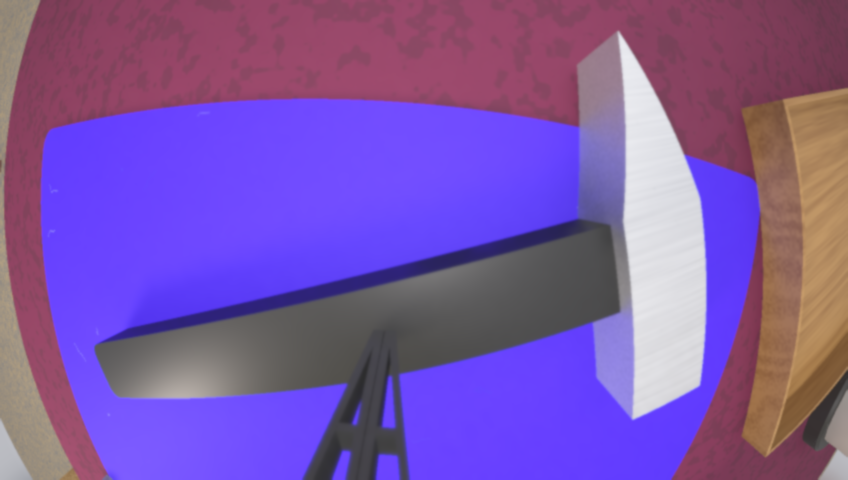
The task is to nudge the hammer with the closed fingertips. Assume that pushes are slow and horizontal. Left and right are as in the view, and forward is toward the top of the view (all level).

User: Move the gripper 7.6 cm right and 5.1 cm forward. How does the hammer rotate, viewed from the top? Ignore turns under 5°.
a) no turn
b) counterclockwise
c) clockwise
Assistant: c

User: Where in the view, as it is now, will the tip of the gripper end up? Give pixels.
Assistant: (668, 143)

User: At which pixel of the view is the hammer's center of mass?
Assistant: (611, 273)

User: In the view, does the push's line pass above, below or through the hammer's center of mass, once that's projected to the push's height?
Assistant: Above it
